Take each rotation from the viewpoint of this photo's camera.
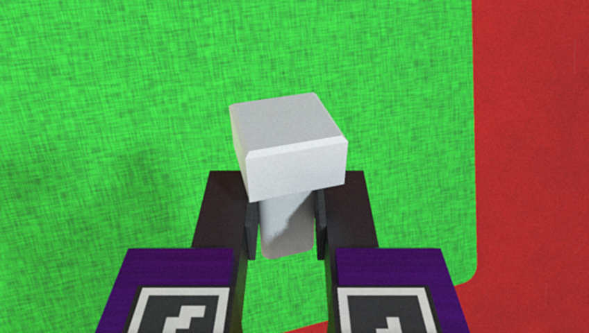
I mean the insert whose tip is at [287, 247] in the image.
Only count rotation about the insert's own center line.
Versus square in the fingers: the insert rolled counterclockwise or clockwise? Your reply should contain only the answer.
Counterclockwise

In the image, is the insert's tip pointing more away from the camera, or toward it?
Away

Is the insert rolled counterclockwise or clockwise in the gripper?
Counterclockwise
